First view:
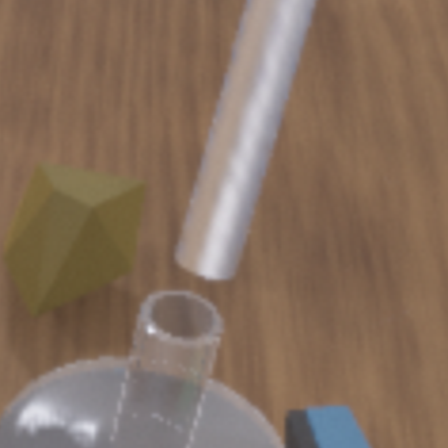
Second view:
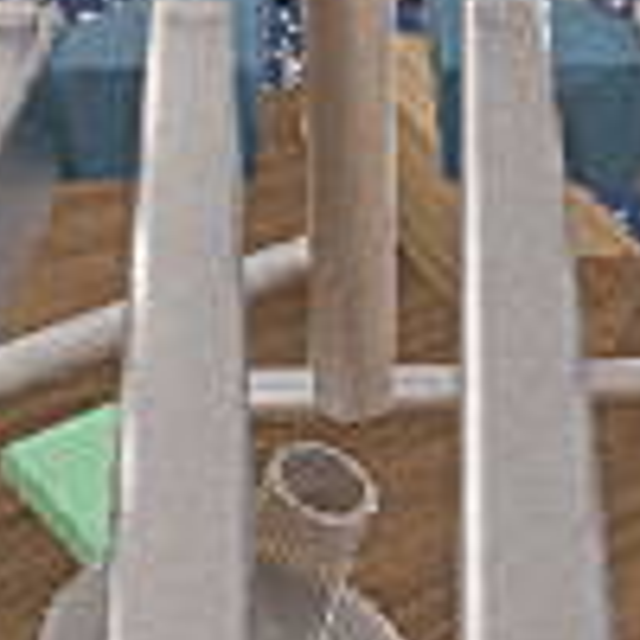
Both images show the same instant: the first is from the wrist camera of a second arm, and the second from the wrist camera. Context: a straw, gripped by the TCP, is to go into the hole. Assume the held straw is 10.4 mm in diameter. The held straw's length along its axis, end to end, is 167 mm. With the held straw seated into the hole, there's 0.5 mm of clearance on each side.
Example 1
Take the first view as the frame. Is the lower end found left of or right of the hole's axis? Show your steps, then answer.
Lower end at [204, 265], hole at [181, 316]
Gap along the axis ≈ 12.6 mm
Pushed straight in, it lands at [190, 323]
Its miss has a component of 10.0 px right
Scale that way ≈ 5.86 px/mm
Offset = 10.0 / 5.86 = 1.7 mm
So: Right
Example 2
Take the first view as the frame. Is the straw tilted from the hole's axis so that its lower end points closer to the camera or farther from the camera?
Closer
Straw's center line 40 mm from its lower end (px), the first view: [272, 33]
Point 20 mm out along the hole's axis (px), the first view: [204, 222]
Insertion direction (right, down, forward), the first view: [-0.10, 0.72, 0.68]
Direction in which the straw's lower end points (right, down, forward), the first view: [-0.22, 0.88, 0.41]
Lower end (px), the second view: [353, 390]
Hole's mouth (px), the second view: [322, 480]
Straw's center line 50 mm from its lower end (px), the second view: [348, 61]
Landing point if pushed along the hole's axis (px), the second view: [324, 469]
